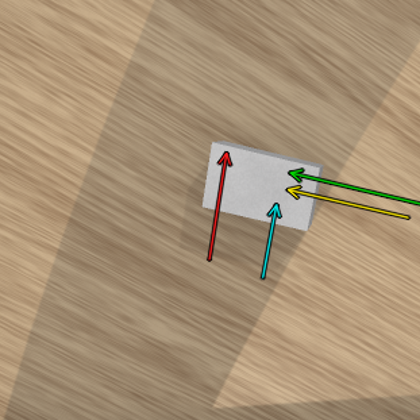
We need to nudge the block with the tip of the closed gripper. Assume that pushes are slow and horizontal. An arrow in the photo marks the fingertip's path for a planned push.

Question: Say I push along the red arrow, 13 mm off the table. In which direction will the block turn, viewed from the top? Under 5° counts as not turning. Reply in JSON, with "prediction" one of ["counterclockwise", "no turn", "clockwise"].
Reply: {"prediction": "clockwise"}
